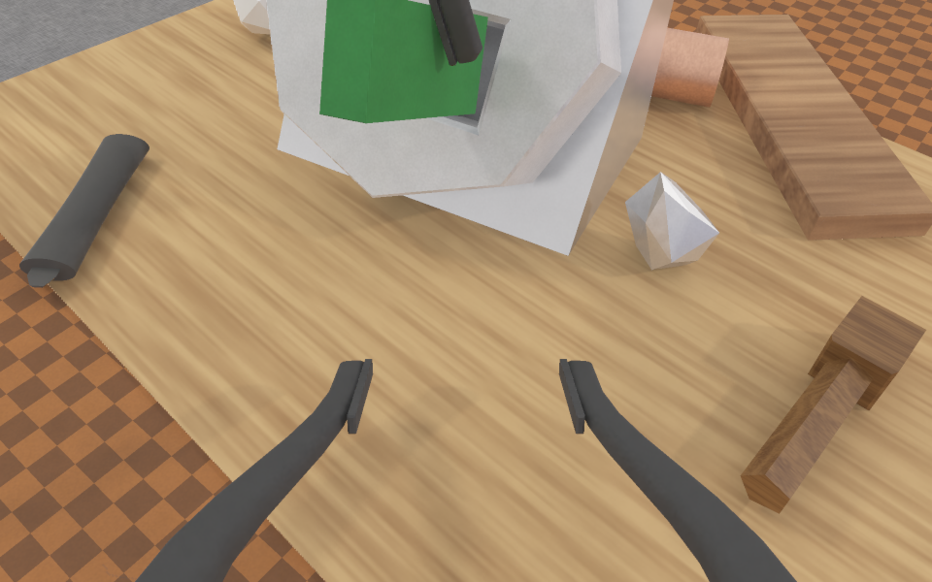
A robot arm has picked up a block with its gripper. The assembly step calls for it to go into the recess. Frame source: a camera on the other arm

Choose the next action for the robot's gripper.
Swing the block's rear end 4.8° up in the image, pivoting on its tip. Turn it 6.6° clockwise, as seen from its rear end. Move the block 2 mm down in the image and 2 mm away from the camera. Then push it straight in.

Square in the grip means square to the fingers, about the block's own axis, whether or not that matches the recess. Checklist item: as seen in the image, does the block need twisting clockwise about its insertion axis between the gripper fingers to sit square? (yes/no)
No

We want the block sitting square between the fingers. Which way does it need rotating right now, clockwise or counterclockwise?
It needs rotating counterclockwise, by 17.0°.

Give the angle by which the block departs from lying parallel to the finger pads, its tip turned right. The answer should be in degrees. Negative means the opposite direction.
+3.6

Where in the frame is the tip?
[462, 63]

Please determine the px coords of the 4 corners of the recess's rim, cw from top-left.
[455, 11], [503, 24], [474, 127], [428, 112]

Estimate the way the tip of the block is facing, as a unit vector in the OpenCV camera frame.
[0.41, -0.25, 0.88]

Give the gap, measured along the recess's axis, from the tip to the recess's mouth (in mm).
6 mm

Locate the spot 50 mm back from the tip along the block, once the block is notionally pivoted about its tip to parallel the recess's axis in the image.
[378, 39]
